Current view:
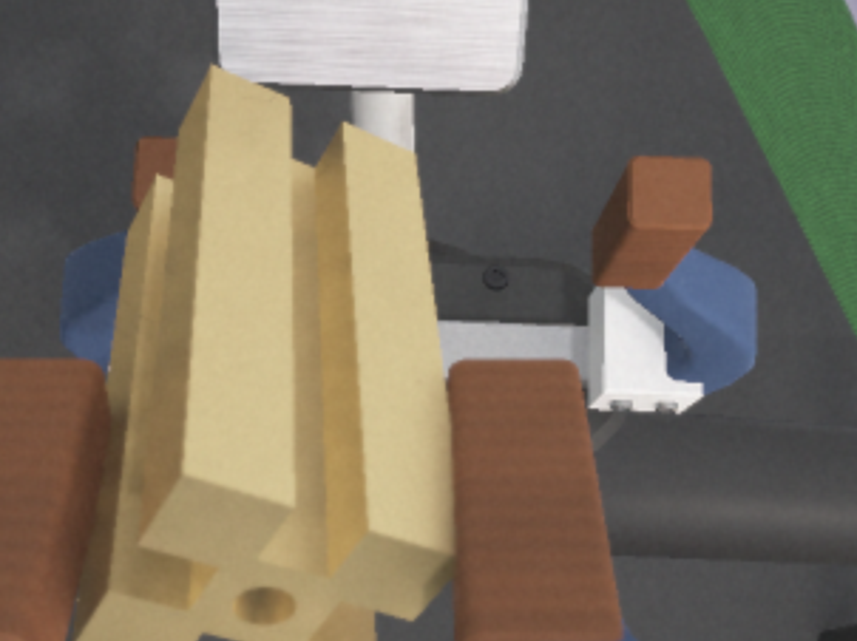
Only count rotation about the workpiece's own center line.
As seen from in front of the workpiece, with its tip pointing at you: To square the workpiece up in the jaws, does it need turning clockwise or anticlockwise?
clockwise
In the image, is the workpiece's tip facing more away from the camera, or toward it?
away
